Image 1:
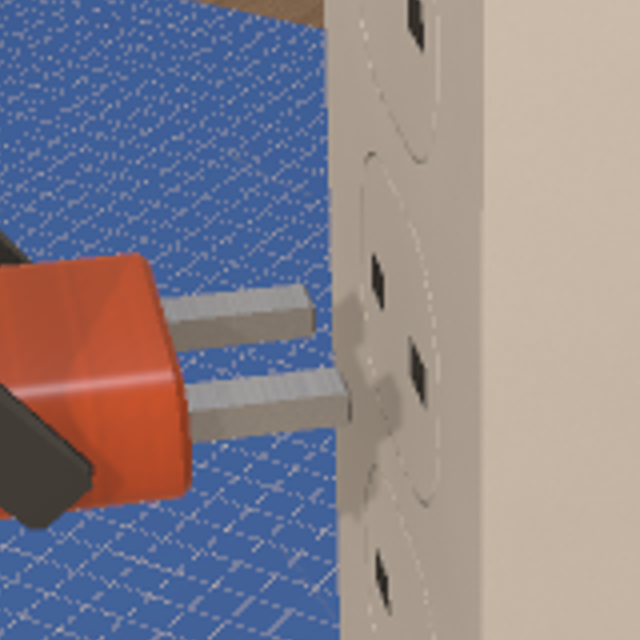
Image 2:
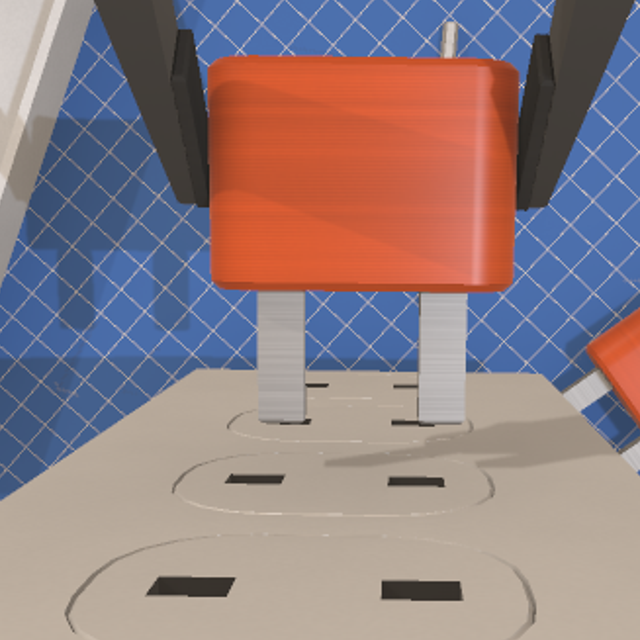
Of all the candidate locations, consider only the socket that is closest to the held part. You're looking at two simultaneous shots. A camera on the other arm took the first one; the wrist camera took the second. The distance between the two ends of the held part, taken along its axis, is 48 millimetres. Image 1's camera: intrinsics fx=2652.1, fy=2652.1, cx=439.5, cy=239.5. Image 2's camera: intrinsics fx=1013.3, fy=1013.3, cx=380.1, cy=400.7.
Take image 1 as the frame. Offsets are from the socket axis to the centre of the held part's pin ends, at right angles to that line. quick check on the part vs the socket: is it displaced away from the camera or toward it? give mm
away from the camera, 4.9 mm
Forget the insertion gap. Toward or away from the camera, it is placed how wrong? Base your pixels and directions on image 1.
Too far away from the camera
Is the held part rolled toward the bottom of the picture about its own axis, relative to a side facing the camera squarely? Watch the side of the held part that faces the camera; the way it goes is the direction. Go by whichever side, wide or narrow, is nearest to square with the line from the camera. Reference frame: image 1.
Yes
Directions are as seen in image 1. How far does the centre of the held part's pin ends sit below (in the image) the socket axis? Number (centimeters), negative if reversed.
0.20
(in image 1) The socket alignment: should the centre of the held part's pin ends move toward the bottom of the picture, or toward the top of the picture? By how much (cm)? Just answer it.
Up, 0.20 cm
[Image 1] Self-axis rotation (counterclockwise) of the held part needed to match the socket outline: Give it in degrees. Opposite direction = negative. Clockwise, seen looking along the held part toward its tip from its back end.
-2
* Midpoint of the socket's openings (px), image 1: [397, 326]
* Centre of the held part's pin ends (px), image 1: [328, 351]
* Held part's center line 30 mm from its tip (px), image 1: [66, 380]
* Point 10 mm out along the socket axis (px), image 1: [310, 335]
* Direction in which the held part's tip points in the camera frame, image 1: [0.98, -0.10, 0.19]
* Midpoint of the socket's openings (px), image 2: [335, 480]
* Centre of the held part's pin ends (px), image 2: [361, 421]
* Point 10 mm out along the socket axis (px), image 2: [335, 408]
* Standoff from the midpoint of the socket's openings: 0.74 cm
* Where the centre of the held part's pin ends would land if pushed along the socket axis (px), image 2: [361, 473]
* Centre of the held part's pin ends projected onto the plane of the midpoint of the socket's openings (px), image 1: [391, 344]
